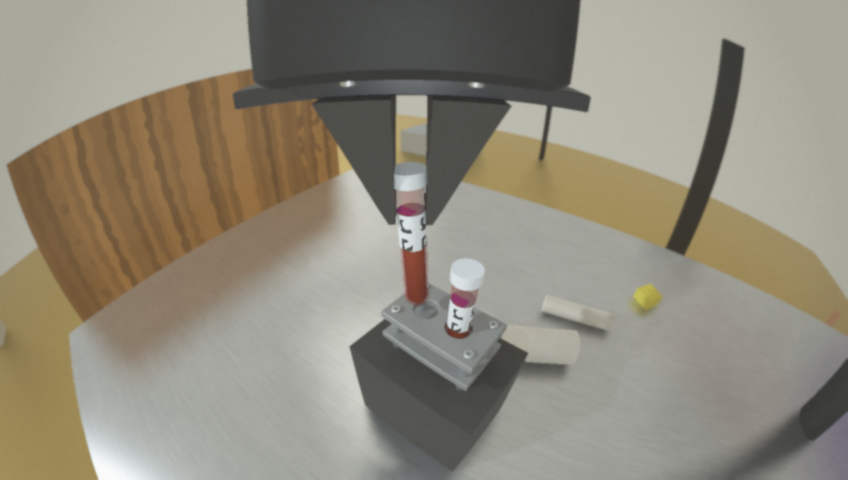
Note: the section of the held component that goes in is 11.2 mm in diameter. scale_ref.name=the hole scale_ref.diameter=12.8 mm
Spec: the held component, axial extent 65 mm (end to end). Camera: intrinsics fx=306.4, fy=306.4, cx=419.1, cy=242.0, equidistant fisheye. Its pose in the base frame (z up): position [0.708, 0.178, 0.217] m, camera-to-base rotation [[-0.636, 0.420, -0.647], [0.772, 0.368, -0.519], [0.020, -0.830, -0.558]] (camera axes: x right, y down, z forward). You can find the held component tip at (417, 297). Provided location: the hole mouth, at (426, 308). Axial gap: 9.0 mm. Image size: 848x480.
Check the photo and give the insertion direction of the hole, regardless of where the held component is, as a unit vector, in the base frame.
[0.00, 0.00, -1.00]
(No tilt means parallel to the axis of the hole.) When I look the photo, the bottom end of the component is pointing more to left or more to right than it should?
right
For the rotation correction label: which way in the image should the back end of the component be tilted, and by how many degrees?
Right, 3.8°
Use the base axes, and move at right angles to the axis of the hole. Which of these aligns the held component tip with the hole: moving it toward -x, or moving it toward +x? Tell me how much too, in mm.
4.1 mm -x
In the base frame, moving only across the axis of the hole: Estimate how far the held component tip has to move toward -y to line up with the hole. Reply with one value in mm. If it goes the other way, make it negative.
-2.8
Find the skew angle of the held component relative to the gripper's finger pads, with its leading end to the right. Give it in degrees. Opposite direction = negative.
3.9
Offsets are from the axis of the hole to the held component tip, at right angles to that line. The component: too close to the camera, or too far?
Too close
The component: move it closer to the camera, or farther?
Farther
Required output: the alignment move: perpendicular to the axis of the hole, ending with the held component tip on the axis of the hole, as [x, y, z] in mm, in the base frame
[-4.1, 2.8, 0.0]
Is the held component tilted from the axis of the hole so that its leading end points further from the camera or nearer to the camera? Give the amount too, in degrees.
1.4 degrees further
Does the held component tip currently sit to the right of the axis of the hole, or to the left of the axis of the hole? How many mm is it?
4.7 mm left
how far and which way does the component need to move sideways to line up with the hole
4.7 mm right
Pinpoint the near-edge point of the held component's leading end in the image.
(416, 305)
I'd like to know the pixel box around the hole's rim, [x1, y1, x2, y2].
[413, 299, 439, 318]
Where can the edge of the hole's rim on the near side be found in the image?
(426, 318)
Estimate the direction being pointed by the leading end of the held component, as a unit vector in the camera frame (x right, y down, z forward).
[0.05, 0.82, 0.58]
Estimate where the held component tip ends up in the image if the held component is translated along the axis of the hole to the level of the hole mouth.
(417, 310)
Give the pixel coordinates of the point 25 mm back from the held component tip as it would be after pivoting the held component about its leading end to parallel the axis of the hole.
(418, 255)
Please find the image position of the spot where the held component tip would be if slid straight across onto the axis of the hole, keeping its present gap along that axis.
(427, 295)
